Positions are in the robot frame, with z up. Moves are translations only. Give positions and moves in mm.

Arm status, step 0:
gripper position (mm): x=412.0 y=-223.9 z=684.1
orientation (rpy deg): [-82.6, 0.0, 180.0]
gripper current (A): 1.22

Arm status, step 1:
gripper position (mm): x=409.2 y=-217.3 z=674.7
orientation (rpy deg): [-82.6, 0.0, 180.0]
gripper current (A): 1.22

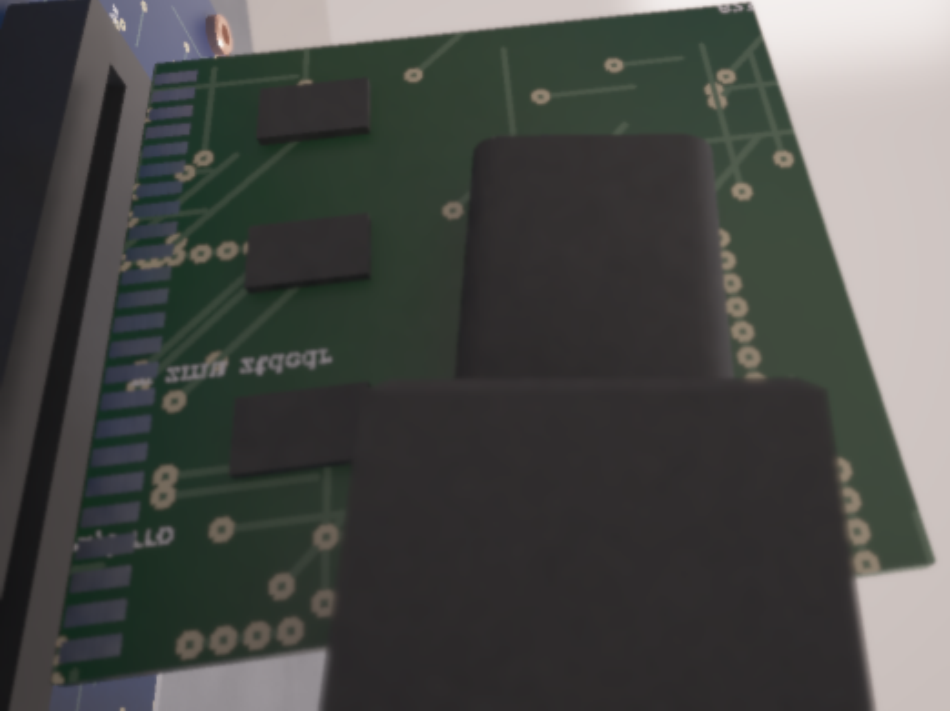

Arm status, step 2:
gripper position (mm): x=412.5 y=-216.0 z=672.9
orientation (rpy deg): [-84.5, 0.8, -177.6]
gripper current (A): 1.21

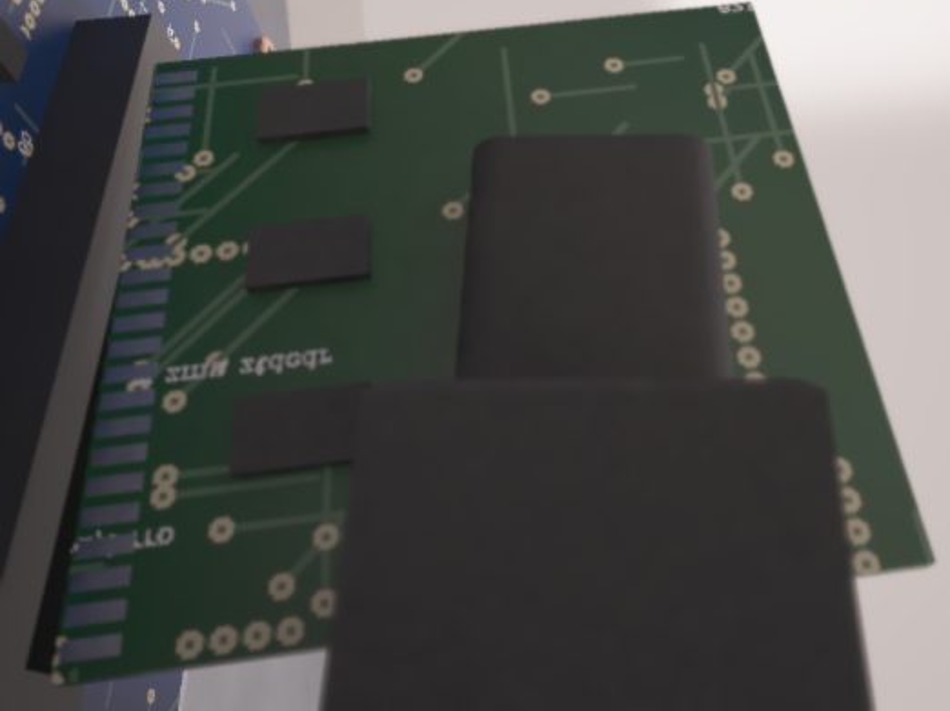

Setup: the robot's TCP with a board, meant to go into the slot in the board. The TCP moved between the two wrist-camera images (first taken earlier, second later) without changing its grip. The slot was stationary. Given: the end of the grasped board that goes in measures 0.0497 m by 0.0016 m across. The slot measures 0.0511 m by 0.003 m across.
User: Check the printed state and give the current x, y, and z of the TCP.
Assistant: x=412.5 y=-216.0 z=672.9

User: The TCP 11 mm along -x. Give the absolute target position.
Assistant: x=401.5 y=-216.0 z=672.9
